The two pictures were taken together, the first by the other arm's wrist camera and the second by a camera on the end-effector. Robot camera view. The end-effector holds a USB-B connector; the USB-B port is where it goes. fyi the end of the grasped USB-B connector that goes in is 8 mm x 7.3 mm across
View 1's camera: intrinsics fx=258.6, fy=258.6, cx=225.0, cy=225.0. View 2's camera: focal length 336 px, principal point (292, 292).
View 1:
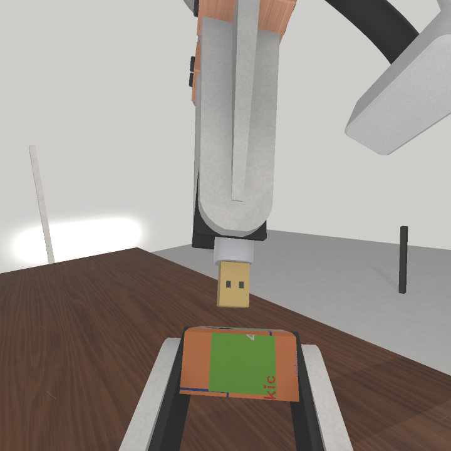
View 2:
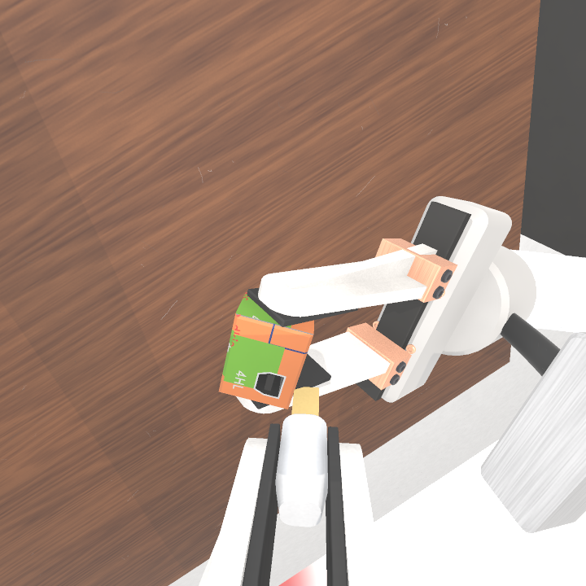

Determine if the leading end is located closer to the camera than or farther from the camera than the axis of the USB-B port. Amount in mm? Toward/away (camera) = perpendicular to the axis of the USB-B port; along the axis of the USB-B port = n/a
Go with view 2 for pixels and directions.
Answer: closer, 2.3 mm
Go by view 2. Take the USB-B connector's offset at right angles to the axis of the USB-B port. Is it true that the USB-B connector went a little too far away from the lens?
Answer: No
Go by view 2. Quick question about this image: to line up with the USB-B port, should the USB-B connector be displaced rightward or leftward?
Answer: It should be displaced leftward.
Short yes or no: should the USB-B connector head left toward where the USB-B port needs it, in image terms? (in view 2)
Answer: Yes
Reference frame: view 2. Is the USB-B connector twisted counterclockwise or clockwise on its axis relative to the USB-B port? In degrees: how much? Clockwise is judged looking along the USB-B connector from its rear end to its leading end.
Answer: counterclockwise, 15°
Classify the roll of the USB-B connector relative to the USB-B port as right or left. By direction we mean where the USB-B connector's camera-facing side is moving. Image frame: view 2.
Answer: left
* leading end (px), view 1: (231, 307)
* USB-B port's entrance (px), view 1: (220, 328)
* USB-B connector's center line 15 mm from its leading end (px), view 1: (233, 253)
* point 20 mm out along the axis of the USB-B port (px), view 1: (222, 264)
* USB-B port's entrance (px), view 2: (269, 384)
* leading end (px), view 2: (306, 397)
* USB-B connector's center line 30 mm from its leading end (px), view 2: (301, 492)
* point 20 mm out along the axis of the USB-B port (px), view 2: (258, 434)
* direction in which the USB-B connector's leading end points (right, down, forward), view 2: [0.07, -0.42, 0.91]
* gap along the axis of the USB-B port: 6.0 mm
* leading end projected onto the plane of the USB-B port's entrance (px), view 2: (307, 383)
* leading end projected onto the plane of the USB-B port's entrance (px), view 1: (230, 330)
